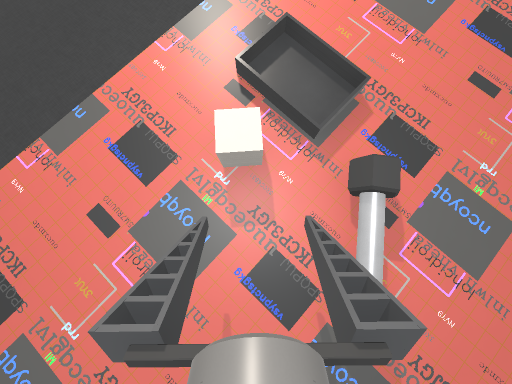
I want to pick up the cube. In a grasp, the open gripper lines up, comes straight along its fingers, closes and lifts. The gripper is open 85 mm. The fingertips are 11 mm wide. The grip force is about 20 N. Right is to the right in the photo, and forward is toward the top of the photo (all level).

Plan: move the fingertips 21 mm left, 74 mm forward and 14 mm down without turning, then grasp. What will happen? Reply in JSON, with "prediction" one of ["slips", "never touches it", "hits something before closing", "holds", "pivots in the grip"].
{"prediction": "holds"}

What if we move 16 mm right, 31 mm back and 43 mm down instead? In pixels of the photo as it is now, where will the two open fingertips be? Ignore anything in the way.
(231, 252) and (311, 251)

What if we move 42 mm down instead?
(217, 222) and (295, 221)

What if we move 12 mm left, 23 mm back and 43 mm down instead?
(205, 244) and (285, 243)

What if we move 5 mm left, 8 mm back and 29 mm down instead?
(210, 230) and (293, 229)

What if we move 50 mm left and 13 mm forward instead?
(152, 207) and (248, 206)

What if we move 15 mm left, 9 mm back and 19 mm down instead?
(197, 231) and (285, 230)

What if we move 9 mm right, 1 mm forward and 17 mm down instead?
(221, 220) and (310, 219)
